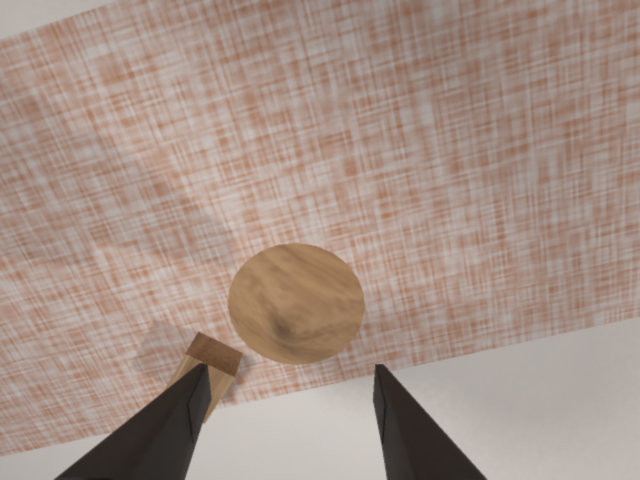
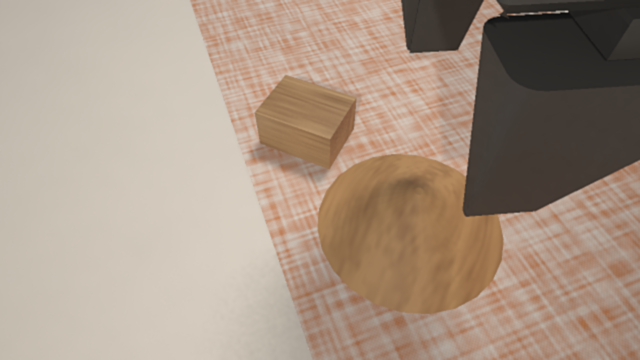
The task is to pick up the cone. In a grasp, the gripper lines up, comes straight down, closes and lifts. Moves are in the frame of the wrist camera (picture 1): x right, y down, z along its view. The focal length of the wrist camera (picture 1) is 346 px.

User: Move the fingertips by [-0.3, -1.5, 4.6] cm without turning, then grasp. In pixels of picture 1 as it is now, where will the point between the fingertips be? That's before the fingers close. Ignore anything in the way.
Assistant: [293, 316]

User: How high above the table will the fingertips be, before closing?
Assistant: 1.5 cm

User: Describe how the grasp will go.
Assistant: It slips out of the fingers as they lift.
